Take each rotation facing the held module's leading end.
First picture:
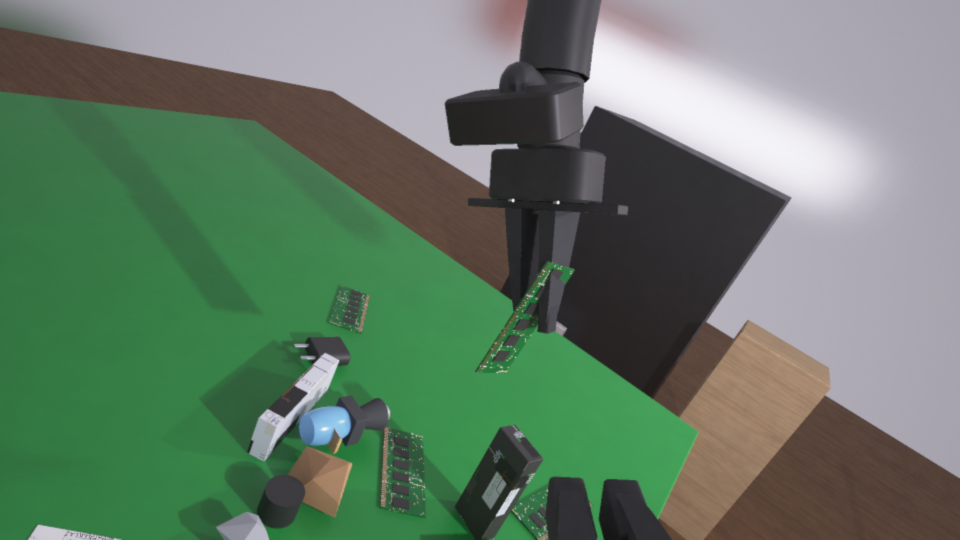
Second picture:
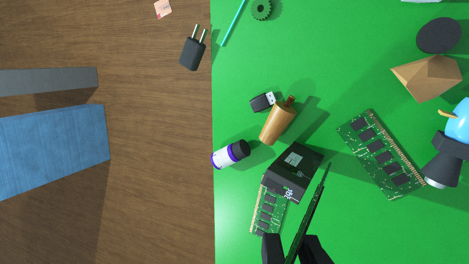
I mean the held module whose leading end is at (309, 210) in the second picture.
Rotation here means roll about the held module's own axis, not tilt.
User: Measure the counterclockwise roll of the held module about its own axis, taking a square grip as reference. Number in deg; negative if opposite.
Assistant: -28
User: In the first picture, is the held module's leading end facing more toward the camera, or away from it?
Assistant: Toward
